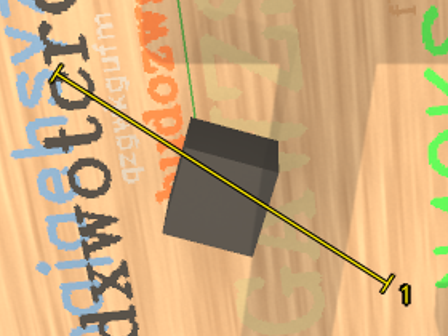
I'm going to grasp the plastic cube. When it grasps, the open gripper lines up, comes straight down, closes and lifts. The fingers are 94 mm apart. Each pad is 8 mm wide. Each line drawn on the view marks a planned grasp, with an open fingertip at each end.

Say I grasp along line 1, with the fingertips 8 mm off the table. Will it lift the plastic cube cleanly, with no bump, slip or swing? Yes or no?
Yes
